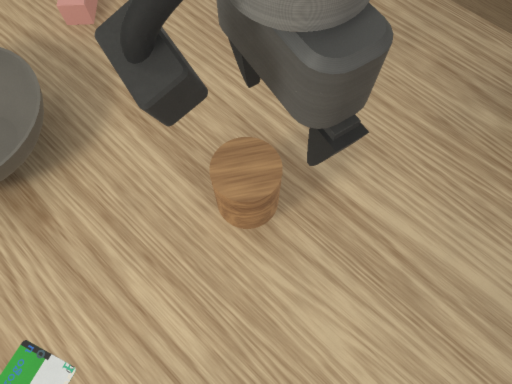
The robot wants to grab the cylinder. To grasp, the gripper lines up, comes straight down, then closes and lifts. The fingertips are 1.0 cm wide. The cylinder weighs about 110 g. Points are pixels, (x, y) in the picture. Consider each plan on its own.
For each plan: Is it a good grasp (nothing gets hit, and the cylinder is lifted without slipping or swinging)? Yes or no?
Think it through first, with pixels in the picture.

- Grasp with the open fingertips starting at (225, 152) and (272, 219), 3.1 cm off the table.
Way in: clear.
The fingers overlap it by 3.6 cm from their tips.
Width at the pads: 5.9 cm
Once gripped, the pads press on it head-on.
Weight: about 110 g
Center of mass: (246, 185), 0.2 cm horizontally from the middle of where it's gripped
The pads can hold that.
Answer: Yes

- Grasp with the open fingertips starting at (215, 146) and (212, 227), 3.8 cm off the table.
Way in: clear.
The fingers overlap it by 3.0 cm from their tips.
They meet a corner or a slope.
That's too steep for friction to hold.
Answer: No

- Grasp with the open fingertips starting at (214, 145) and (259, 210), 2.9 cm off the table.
Way in: a finger hits the cylinder at (263, 190).
Answer: No

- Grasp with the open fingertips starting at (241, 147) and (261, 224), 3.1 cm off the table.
Way in: clear.
The fingers overlap it by 3.7 cm from their tips.
Width at the pads: 5.9 cm
Once gripped, the pads press on it head-on.
Weight: about 110 g
Center of mass: (246, 185), 0.4 cm horizontally from the middle of where it's gripped
The pads can hold that.
Answer: Yes

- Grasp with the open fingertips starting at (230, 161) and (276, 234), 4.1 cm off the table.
Way in: a finger hits the cylinder at (224, 148).
Answer: No

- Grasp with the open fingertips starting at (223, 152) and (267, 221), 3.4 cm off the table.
Way in: clear.
The fingers overlap it by 3.4 cm from their tips.
Width at the pads: 5.9 cm
Once gripped, the pads press on it head-on.
Weight: about 110 g
Center of mass: (246, 185), 0.2 cm horizontally from the middle of where it's gripped
The pads can hold that.
Answer: Yes
